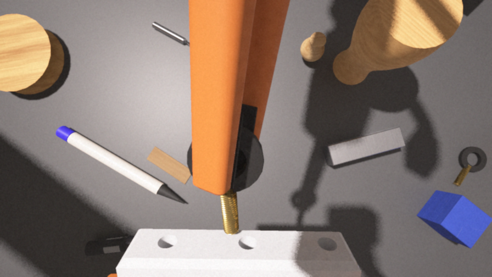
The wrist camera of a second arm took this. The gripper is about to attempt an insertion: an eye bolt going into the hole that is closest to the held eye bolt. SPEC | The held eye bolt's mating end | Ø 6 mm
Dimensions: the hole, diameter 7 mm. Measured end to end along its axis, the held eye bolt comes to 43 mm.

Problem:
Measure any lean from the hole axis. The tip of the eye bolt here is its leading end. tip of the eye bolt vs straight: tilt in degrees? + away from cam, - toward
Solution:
+7°
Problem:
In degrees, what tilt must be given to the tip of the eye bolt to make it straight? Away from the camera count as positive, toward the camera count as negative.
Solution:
-7°
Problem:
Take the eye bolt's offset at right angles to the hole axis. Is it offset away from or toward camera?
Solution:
Away
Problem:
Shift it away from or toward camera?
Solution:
Toward
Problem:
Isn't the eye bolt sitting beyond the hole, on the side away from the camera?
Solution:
Yes
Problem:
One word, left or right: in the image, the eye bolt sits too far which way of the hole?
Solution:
left
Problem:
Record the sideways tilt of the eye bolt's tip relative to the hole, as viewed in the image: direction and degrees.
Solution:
Right, 3°
